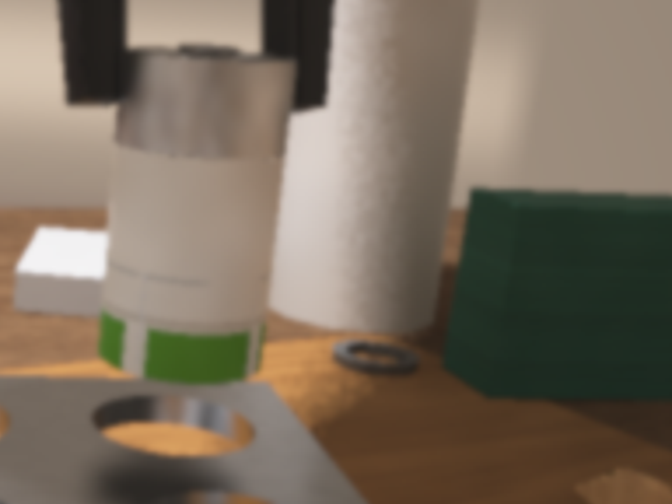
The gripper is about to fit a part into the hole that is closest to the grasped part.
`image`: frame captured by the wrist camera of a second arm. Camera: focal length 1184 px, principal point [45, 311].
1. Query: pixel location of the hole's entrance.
[173, 423]

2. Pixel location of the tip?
[178, 359]

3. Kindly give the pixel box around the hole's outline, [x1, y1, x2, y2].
[91, 395, 255, 455]

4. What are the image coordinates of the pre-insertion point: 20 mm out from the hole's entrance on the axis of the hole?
[182, 330]

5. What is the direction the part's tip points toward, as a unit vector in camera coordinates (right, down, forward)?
[-0.06, 0.96, 0.27]

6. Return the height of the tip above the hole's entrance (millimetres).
14.0

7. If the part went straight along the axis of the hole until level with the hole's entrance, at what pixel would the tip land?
[172, 423]

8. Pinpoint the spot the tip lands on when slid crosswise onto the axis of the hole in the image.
[179, 359]
